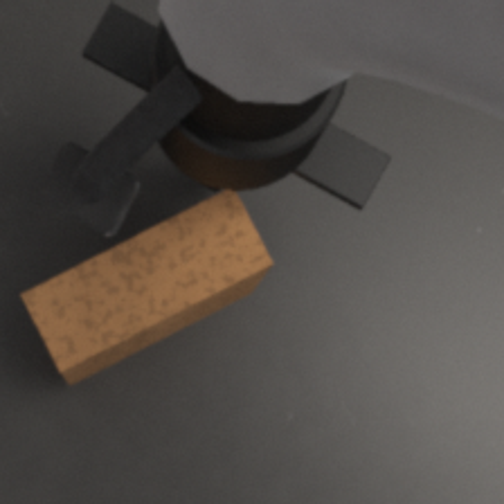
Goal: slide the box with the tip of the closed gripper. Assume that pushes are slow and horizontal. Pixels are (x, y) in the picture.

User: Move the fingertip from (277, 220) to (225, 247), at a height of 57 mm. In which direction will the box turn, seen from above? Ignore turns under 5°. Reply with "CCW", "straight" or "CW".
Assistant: straight
